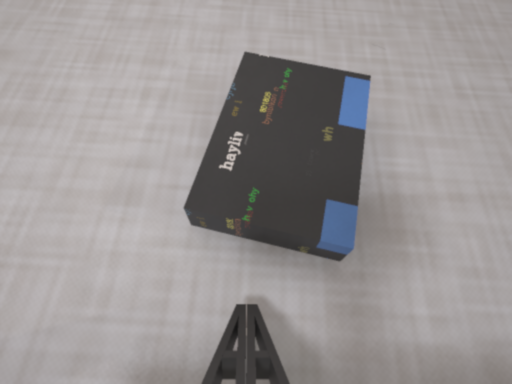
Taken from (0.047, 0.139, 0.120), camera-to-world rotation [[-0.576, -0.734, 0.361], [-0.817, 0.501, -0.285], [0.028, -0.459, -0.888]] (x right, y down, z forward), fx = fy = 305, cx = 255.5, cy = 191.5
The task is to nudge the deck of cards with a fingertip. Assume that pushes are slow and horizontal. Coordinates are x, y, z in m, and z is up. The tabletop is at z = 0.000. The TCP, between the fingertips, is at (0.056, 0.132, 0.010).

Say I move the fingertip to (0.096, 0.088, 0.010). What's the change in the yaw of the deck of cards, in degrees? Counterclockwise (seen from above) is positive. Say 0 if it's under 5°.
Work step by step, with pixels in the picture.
The push goes from (246, 312) to (280, 166).
In the picture, it goes mostly up.
The center of mass is at (287, 145).
The push's line passes through the center of mass.
Pushing up, through the center of mass, slides it with almost no turn.
Answer: 0
